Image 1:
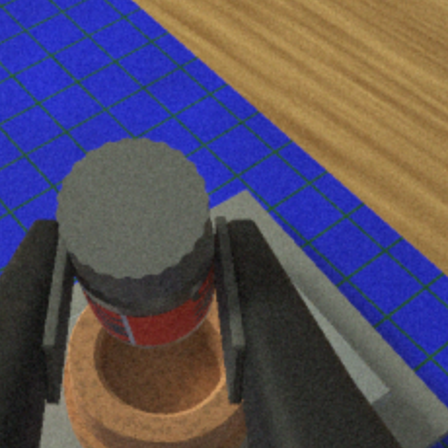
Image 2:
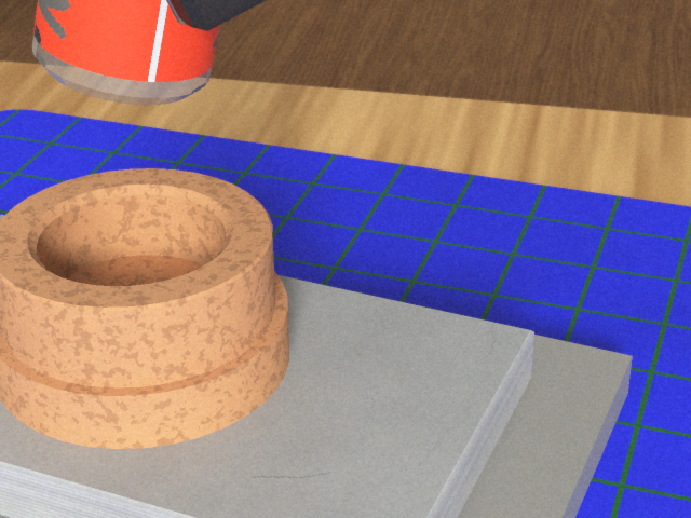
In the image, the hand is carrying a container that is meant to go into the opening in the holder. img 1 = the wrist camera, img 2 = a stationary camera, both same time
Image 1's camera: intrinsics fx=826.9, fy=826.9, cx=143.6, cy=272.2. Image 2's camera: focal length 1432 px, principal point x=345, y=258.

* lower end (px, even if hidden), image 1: x=152, y=290
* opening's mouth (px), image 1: x=162, y=353
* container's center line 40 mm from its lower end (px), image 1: x=132, y=209
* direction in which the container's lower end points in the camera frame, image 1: [0.09, 0.34, 0.94]
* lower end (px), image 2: x=120, y=73
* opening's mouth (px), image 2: x=131, y=232
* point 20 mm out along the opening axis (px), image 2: x=119, y=113
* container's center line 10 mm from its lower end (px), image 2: x=130, y=7
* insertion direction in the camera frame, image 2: [0.01, 0.86, 0.51]
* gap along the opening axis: 27 mm
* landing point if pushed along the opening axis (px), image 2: x=136, y=239
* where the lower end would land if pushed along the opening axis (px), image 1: x=151, y=351

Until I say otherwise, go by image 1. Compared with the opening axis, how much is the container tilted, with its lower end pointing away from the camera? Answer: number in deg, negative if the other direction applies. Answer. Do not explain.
12

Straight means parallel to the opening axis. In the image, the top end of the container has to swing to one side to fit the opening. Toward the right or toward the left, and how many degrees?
Toward the right, 4°

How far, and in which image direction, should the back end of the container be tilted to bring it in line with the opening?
4° to the right

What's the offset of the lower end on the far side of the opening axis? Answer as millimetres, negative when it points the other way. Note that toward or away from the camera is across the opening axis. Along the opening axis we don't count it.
0

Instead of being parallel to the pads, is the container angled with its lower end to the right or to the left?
right

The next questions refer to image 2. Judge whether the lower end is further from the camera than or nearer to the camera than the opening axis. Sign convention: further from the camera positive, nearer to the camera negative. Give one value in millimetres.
-2
